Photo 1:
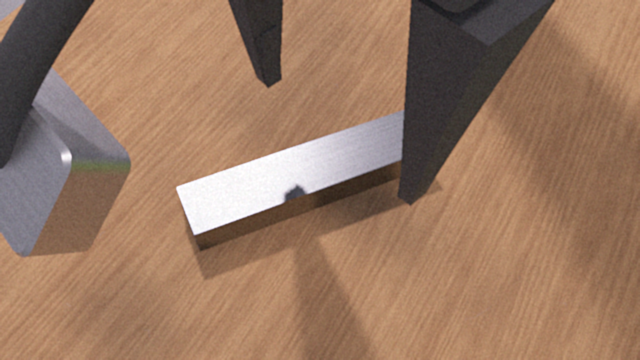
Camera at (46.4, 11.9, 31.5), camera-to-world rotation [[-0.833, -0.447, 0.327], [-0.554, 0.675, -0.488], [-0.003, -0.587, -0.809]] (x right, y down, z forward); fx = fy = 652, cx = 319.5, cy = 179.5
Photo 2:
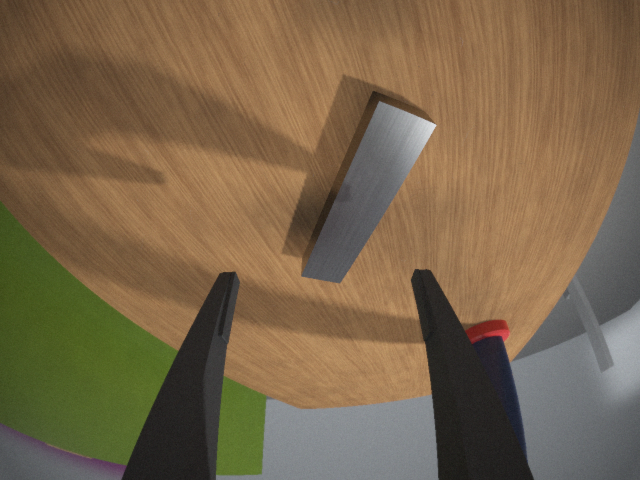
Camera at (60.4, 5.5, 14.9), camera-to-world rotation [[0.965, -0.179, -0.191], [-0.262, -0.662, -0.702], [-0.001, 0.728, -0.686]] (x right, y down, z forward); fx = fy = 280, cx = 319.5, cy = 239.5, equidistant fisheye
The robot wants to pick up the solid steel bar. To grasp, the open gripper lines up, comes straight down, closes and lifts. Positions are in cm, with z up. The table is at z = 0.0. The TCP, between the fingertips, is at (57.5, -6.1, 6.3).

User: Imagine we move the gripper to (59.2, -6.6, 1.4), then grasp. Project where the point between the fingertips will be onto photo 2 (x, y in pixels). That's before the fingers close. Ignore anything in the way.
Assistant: (351, 214)

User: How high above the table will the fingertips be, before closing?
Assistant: 1.4 cm

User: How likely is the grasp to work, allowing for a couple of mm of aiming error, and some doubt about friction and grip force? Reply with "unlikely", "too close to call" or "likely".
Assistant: too close to call

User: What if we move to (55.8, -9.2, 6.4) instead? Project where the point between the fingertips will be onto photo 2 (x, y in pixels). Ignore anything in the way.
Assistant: (310, 310)

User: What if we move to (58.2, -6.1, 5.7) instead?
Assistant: (336, 265)
